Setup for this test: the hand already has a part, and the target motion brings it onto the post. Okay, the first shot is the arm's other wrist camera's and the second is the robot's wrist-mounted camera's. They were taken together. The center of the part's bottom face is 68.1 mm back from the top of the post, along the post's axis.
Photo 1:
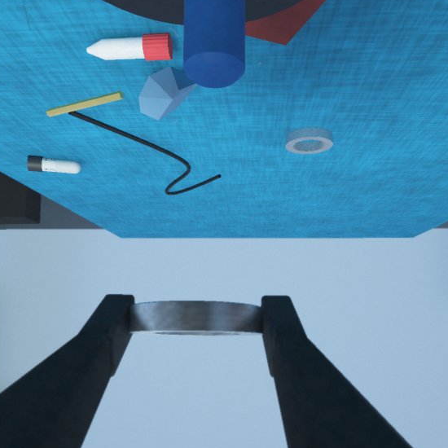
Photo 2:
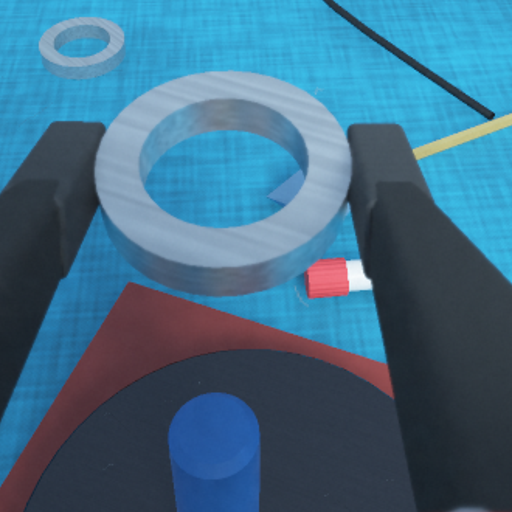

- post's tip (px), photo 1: [213, 76]
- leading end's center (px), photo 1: [197, 307]
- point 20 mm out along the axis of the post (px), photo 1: [213, 141]
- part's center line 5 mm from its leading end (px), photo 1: [196, 325]
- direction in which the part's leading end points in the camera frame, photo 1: [0.01, -0.98, 0.18]
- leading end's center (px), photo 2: [225, 190]
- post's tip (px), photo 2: [213, 429]
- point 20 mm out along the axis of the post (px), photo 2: [210, 372]
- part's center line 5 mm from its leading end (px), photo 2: [224, 168]
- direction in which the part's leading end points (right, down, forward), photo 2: [-0.02, 0.73, 0.69]
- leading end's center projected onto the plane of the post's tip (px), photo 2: [233, 428]
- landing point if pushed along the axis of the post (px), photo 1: [200, 76]
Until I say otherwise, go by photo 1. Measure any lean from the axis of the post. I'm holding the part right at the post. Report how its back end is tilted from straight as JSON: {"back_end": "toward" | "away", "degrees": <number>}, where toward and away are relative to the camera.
{"back_end": "toward", "degrees": 5}
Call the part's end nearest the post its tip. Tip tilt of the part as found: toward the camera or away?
As found, the tip is tilted 5° away from the camera.
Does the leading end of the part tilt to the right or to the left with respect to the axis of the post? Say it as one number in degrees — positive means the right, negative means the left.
0
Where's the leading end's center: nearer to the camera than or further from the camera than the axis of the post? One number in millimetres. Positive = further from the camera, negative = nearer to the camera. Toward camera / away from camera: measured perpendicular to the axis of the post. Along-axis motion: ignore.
0.3
